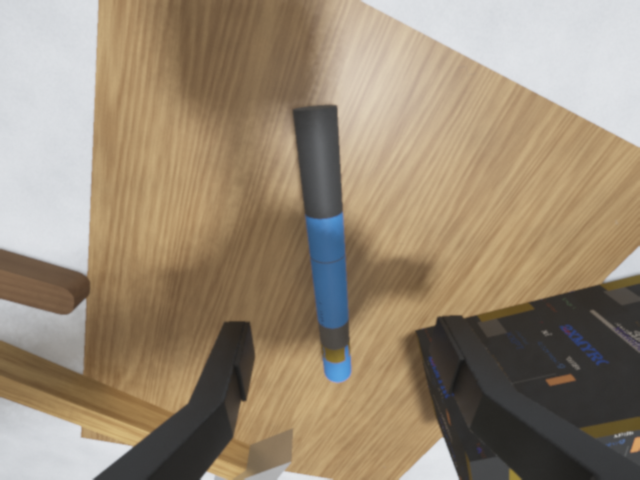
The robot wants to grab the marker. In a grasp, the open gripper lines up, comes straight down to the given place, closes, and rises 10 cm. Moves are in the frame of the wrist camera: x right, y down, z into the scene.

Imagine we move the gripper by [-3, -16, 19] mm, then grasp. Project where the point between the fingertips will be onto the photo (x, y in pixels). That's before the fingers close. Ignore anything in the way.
[333, 284]

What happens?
The fingers miss it, and close on air.

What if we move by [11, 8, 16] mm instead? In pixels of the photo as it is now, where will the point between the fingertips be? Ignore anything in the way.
[367, 343]

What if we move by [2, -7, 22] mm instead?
[344, 303]

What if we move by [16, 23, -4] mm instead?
[390, 403]

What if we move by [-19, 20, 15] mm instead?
[295, 371]

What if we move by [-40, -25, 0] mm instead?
[233, 268]

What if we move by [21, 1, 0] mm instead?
[400, 338]

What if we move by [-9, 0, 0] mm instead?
[319, 336]
